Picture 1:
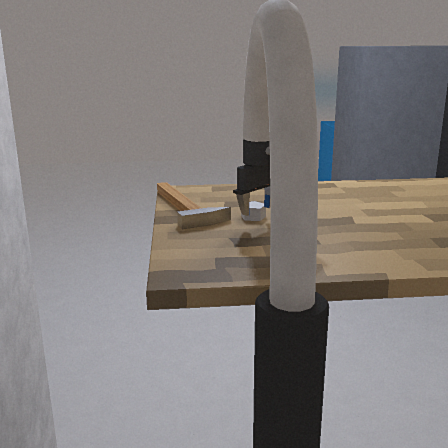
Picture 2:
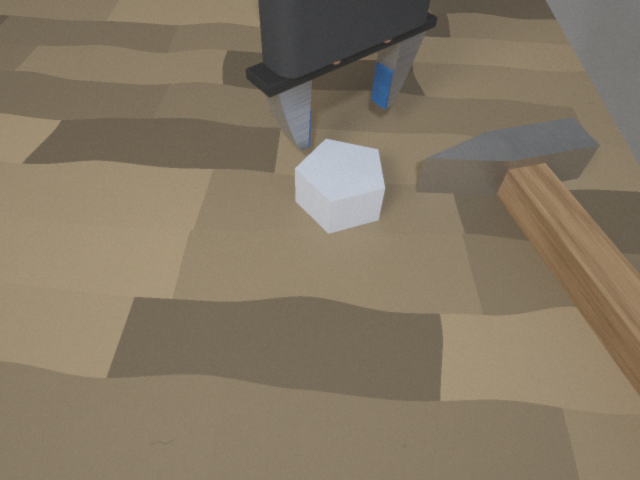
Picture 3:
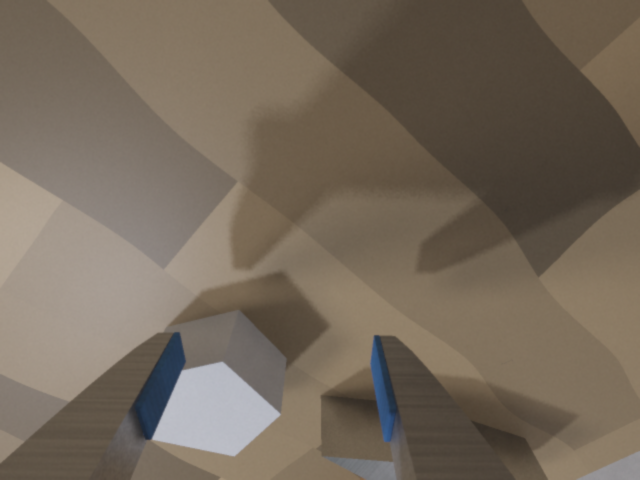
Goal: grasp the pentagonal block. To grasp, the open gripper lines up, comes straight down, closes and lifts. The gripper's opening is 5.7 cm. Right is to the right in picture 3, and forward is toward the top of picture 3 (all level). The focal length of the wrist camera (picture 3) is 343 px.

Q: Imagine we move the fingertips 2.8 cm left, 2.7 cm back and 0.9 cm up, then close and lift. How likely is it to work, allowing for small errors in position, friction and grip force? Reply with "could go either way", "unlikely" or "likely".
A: unlikely

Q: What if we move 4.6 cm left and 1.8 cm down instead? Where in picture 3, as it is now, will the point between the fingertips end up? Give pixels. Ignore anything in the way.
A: (153, 309)
